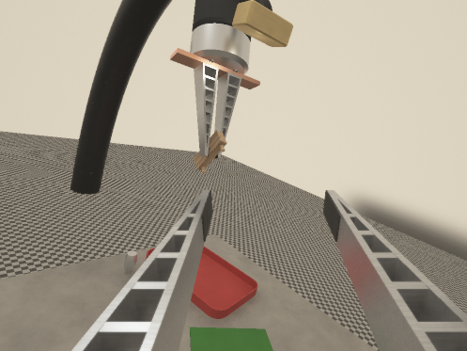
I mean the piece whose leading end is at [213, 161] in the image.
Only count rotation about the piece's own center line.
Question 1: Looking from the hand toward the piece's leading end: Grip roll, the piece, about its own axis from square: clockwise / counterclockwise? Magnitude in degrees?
counterclockwise, 10 deg
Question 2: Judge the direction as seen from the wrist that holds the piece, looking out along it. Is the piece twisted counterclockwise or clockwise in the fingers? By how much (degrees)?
counterclockwise, 10 deg
